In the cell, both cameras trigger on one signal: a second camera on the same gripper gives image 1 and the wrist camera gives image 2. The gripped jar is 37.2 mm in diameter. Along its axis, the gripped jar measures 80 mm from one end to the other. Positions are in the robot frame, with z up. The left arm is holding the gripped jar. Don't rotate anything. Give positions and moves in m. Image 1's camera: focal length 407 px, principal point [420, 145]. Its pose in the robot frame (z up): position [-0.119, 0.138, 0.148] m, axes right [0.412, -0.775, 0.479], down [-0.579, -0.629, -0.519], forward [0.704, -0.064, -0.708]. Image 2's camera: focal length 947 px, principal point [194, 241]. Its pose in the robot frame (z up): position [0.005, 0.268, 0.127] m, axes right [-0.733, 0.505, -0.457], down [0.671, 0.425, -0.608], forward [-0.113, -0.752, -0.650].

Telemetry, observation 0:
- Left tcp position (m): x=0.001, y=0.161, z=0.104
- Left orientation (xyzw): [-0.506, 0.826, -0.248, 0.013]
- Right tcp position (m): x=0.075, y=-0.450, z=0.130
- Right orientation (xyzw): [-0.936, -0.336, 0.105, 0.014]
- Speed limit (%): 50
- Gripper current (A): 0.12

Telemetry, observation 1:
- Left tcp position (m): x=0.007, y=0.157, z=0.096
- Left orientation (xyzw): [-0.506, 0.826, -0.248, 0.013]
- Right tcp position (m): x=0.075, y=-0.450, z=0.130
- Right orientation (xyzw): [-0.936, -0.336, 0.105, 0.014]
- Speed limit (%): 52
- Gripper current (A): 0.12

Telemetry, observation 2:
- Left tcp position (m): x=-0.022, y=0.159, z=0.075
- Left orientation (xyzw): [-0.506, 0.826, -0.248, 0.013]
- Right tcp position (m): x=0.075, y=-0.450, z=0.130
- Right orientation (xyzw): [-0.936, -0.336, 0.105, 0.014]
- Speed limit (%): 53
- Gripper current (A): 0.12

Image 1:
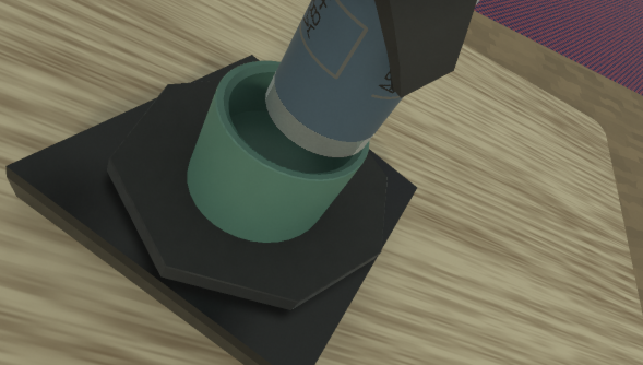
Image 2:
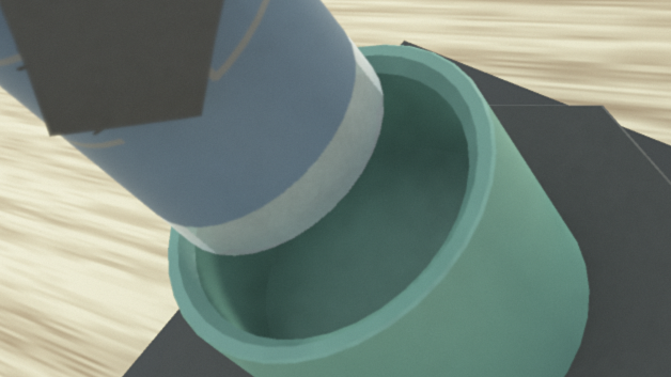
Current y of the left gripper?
0.159
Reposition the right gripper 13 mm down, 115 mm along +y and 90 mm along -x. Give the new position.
x=-0.015, y=-0.335, z=0.117
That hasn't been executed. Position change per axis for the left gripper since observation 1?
x=-0.029, y=0.002, z=-0.021
